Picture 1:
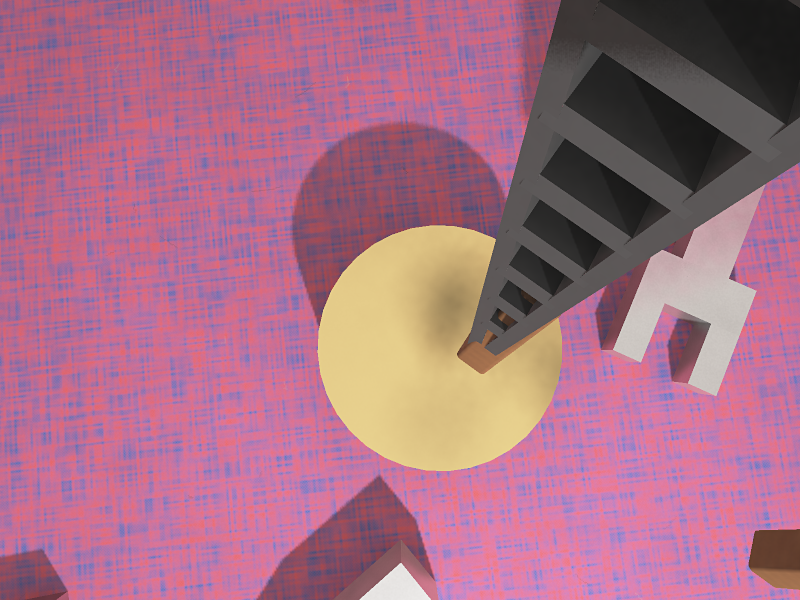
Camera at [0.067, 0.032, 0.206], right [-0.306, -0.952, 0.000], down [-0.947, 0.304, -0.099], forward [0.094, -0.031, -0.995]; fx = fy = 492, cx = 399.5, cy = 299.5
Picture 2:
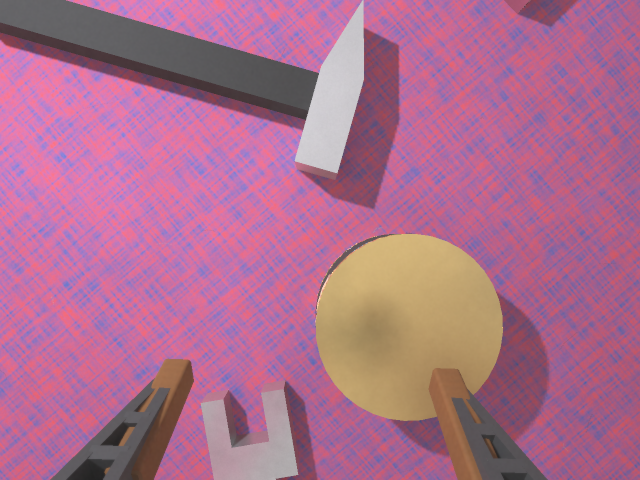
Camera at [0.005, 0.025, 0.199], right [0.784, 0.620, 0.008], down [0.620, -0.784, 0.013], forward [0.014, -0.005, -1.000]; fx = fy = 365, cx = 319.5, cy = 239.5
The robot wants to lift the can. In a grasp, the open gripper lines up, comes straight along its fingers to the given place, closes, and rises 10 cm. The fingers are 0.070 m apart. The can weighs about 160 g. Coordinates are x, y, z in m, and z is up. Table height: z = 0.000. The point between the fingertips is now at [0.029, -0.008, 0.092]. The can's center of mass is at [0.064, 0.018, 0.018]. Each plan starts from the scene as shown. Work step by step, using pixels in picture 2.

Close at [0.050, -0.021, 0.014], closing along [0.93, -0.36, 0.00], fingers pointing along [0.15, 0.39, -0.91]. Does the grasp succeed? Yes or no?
Open fingertips: [295, 302] and [365, 419]
Their height above the table: 0.014 m
Way in: clear.
The fingers overlap it by 0.008 m from their tips.
They only catch its edge, so the first finger pushes it aside.
Answer: No

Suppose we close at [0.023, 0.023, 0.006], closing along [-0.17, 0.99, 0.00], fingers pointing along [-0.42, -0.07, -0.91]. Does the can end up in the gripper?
Open fingertips: [310, 317] and [373, 201]
Their height above the table: 0.006 m
Way in: a finger hits the can at [336, 362].
Answer: No.

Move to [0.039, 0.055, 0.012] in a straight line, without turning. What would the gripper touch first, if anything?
Path of the gripper's tip: [311, 374] to [405, 229]
Height above the table: 0.092 m to 0.012 m
After 0.071 m, a finger hits the can at [477, 270].
Answer: The can

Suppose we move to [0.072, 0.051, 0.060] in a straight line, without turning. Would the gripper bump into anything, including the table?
Path of the gripper's tip: [311, 374] to [496, 289]
Height above the table: 0.092 m to 0.060 m
Nothing is in the way.
Answer: No
